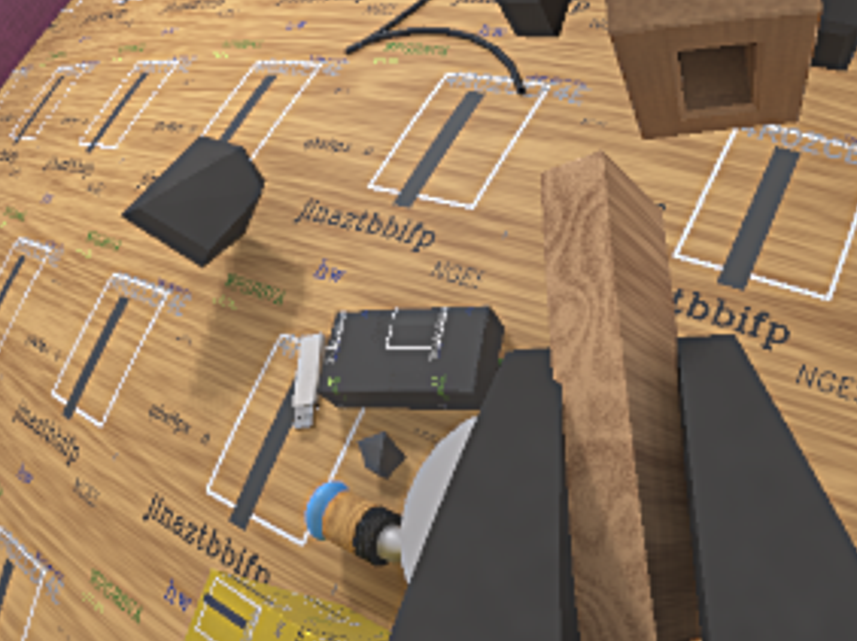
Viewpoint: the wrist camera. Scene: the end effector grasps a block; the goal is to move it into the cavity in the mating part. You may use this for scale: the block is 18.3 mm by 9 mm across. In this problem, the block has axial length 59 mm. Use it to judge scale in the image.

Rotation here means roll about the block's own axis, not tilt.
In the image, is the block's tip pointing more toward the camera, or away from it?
Away
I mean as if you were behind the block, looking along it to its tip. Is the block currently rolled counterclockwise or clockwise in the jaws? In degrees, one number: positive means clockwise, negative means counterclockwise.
-23
